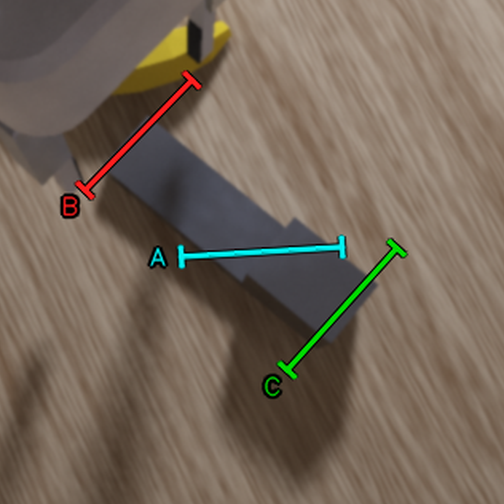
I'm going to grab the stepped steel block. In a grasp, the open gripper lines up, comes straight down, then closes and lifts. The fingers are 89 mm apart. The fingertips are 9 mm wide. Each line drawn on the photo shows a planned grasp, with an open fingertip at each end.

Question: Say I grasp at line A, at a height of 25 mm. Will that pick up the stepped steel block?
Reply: No.
